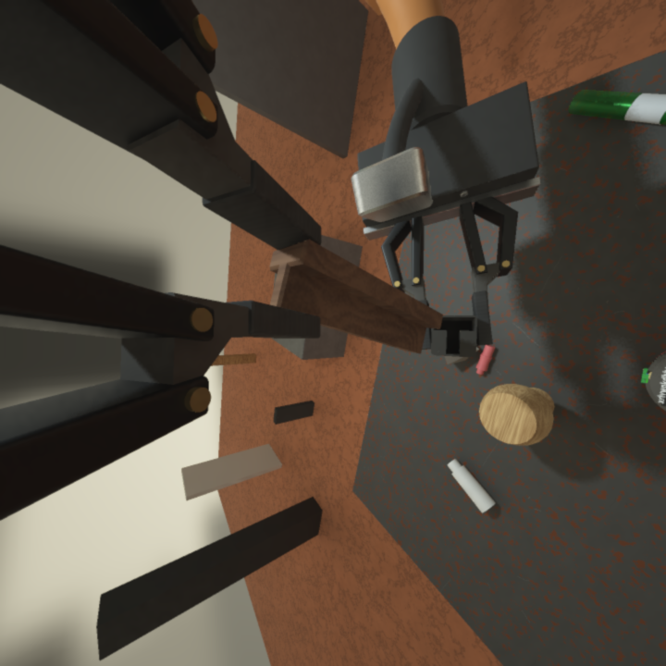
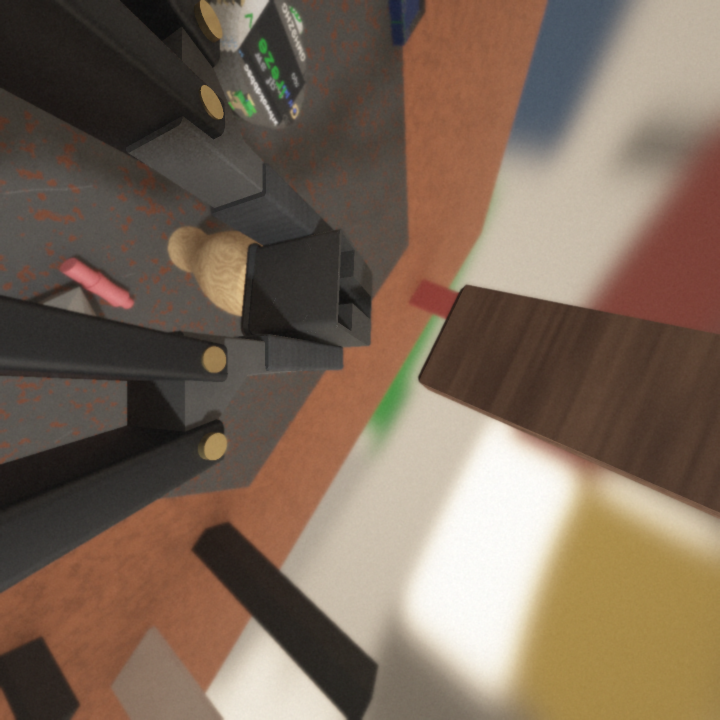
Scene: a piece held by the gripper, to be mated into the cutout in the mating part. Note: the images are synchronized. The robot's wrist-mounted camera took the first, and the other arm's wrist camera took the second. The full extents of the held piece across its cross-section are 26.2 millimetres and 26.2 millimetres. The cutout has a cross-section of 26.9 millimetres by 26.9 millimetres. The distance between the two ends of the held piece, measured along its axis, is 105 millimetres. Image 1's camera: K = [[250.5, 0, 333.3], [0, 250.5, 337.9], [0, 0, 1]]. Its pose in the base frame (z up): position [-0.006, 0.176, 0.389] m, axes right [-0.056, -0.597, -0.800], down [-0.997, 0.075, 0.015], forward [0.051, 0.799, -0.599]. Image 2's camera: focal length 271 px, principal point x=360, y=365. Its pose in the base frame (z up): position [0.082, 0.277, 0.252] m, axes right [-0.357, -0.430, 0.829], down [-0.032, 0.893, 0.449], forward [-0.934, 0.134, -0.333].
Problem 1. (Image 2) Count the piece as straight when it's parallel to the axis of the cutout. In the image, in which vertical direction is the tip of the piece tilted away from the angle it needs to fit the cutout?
Up
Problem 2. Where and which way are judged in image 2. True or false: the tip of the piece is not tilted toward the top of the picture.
False
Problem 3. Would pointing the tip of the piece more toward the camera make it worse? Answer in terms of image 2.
No
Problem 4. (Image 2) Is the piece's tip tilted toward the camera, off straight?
No.
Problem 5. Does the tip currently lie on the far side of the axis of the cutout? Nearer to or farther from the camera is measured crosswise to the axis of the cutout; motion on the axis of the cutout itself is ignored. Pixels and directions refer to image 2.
No
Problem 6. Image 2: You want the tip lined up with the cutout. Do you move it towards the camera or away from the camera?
Away
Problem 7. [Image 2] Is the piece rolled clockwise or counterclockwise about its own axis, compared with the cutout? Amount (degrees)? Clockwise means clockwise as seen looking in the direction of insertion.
7° clockwise
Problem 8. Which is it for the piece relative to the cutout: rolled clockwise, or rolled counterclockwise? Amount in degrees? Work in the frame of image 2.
7° clockwise
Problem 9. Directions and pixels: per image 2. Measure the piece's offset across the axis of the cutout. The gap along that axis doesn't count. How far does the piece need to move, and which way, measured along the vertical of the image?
19 mm toward the top
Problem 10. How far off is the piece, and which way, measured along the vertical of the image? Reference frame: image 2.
19 mm toward the bottom
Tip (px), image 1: x=420, y=333
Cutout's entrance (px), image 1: x=453, y=335
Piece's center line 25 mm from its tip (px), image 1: x=398, y=324
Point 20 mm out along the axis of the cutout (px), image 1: x=453, y=334
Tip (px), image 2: x=447, y=349
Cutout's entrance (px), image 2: x=357, y=294
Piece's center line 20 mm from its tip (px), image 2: x=525, y=375
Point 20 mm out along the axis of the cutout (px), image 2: x=419, y=286
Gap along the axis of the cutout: 28 mm
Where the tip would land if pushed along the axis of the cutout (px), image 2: x=355, y=353
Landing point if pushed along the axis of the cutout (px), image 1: x=424, y=335
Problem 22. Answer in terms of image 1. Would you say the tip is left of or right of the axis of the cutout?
Left
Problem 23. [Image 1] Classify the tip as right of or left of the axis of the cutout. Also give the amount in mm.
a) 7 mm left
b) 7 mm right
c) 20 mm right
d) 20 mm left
d
